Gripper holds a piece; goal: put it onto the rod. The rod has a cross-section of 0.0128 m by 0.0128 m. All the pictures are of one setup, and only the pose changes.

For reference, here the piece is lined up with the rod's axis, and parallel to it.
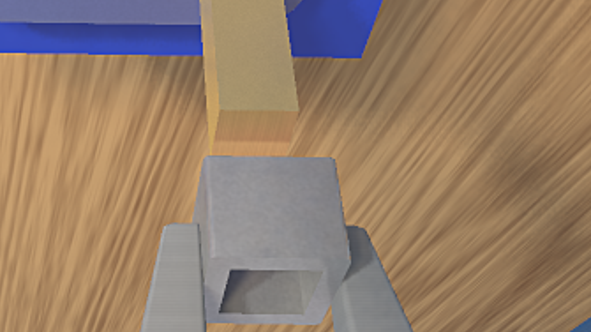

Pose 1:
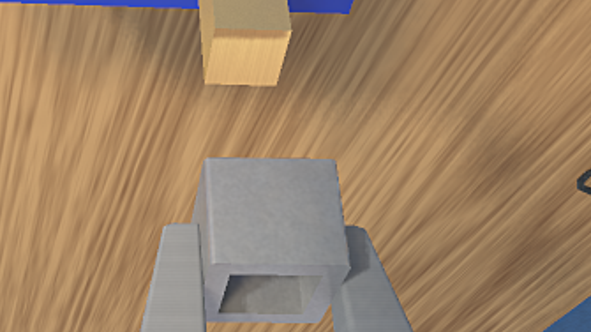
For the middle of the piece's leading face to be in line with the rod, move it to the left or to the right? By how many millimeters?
right, 0.4 mm

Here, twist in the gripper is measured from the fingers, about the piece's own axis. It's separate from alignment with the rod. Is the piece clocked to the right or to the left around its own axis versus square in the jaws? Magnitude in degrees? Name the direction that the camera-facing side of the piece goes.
0°

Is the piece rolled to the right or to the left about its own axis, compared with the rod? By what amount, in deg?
left, 1°

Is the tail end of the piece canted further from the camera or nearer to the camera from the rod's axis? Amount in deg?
further, 5°
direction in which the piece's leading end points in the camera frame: [0.01, -0.89, 0.46]
